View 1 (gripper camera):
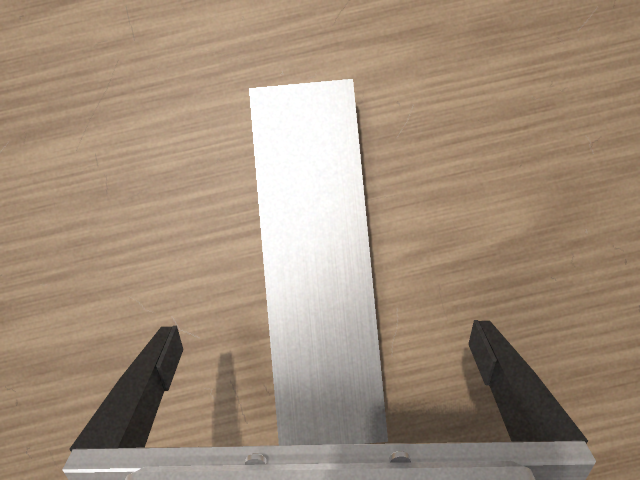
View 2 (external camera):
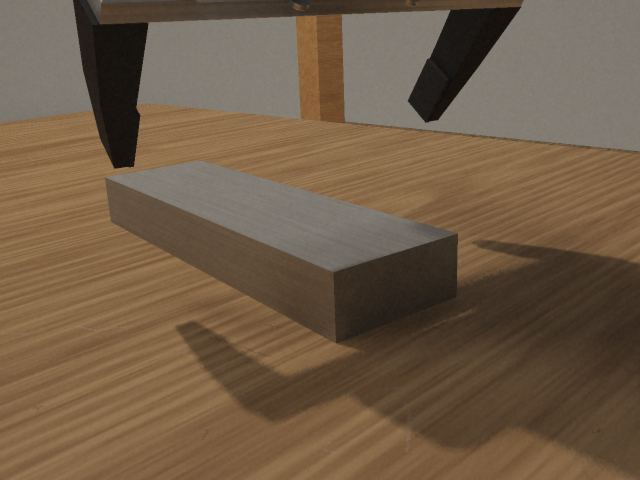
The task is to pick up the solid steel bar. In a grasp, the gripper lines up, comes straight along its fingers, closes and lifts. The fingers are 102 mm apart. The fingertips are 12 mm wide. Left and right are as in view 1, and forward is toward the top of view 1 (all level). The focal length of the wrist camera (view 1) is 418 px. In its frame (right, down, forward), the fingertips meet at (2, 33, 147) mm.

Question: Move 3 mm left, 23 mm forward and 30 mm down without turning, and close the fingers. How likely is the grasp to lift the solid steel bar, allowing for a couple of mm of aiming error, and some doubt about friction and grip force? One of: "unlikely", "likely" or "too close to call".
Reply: likely
